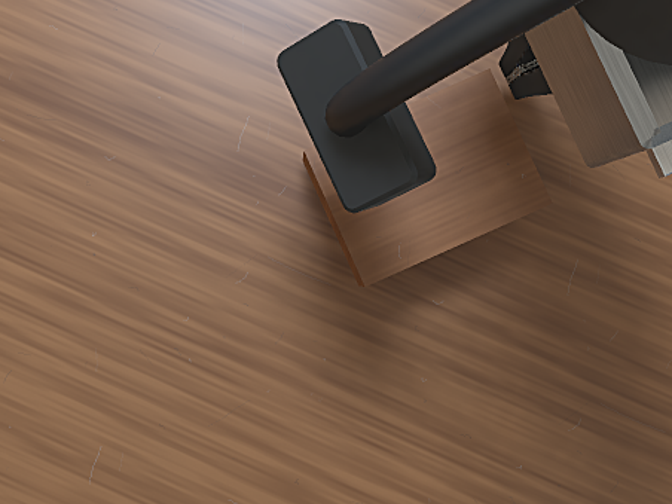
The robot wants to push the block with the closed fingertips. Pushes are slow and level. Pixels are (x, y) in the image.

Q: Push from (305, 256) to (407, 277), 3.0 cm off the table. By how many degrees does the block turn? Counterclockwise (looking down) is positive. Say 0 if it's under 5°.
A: 26
